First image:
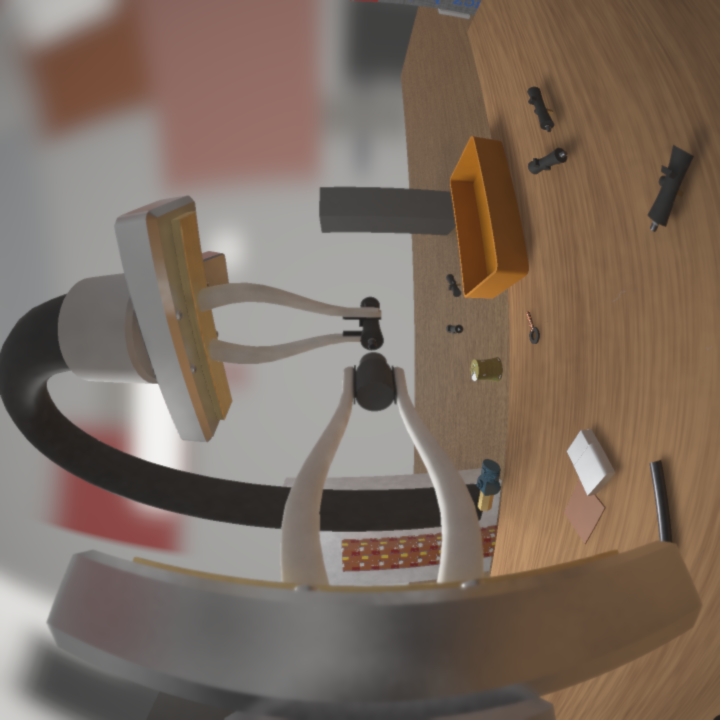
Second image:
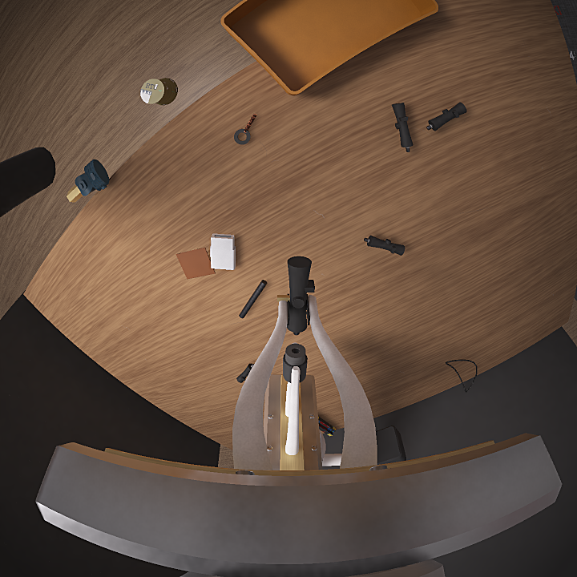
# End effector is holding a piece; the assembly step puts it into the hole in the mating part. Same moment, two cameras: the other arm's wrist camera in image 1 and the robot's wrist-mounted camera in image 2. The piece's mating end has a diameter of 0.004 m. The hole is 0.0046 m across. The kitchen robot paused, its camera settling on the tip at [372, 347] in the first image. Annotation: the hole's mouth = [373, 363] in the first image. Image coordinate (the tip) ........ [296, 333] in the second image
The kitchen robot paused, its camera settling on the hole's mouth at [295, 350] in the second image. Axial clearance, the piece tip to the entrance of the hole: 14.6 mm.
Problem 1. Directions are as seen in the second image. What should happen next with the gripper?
It's lined up and straight, so guide it straight in.
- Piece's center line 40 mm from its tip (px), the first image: [370, 311]
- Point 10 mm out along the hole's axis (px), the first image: [372, 351]
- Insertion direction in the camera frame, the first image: [0.00, 0.56, -0.83]
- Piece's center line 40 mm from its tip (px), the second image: [298, 274]
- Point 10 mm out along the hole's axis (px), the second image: [296, 339]
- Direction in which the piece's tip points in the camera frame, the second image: [-0.02, 0.83, 0.55]
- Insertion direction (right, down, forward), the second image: [-0.02, 0.83, 0.55]
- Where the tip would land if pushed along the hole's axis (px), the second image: [295, 350]
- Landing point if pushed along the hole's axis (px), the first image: [373, 363]
